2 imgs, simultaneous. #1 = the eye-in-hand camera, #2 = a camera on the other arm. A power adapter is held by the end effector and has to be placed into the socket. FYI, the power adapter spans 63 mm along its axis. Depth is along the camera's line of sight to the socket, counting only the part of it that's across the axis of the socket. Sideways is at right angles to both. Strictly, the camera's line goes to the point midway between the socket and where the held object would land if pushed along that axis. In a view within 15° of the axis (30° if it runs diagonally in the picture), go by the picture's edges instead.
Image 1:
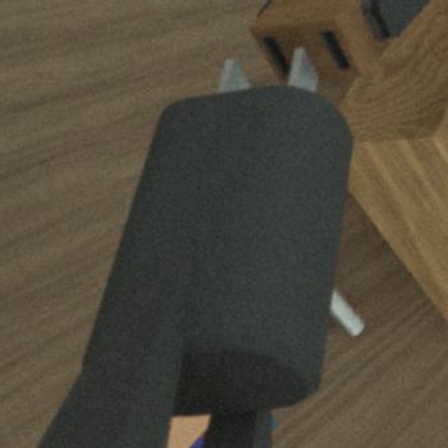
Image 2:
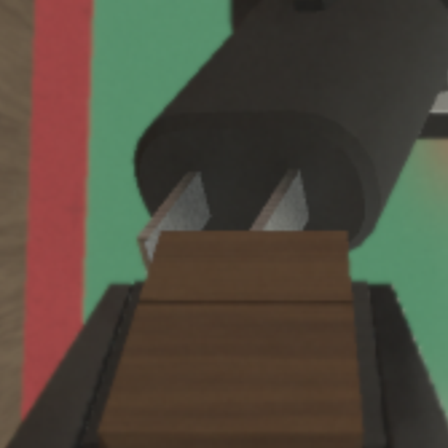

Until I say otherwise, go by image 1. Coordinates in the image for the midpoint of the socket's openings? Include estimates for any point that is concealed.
(306, 53)
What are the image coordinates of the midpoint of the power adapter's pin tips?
(272, 66)
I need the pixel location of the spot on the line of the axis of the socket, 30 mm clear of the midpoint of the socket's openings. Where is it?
(212, 168)
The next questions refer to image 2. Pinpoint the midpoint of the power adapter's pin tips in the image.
(200, 265)
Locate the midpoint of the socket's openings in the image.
(254, 278)
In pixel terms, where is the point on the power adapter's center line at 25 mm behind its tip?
(274, 154)
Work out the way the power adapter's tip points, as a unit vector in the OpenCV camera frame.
[-0.30, 0.52, -0.80]
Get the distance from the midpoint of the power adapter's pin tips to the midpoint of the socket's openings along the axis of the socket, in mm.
2.6
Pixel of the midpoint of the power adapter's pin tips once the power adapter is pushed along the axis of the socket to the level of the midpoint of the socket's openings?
(198, 275)
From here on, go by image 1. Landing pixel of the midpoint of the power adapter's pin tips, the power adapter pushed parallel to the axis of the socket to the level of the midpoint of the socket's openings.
(280, 57)
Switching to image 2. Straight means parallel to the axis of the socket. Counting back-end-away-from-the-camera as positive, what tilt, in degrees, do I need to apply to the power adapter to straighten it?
13.4 degrees
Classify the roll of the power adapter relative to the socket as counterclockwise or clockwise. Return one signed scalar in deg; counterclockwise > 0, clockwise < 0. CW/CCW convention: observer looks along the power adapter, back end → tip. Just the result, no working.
-8.7
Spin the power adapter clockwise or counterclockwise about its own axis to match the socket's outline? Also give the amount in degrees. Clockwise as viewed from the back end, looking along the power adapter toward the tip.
8.7° counterclockwise
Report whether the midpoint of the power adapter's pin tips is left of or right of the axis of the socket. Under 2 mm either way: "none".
Left
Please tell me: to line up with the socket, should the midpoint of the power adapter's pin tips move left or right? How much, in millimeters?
5.9 mm right
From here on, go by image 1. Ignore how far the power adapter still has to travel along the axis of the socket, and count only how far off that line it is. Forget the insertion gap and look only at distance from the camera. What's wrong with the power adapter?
Too far from the camera.
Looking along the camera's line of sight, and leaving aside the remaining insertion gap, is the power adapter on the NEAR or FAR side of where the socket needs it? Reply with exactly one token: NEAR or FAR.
FAR
